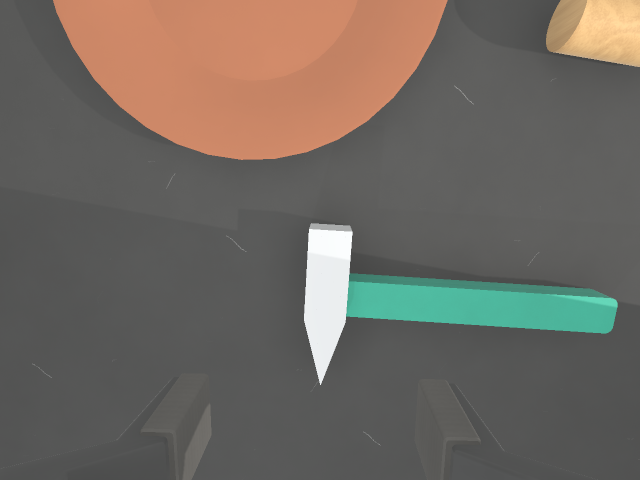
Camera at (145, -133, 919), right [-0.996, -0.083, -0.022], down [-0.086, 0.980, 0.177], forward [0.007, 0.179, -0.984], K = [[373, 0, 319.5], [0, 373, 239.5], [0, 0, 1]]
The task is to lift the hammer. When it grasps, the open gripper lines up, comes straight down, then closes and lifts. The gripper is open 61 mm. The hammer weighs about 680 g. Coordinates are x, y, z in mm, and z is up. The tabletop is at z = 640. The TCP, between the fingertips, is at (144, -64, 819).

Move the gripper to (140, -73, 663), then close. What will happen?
It's held firmly, and lifts cleanly.

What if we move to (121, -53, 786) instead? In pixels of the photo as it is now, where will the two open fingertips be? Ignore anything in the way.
(293, 384) and (450, 388)

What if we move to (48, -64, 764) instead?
(464, 348) and (605, 352)

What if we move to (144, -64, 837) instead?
(187, 450) and (433, 457)

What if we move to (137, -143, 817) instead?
(248, 133) and (479, 135)
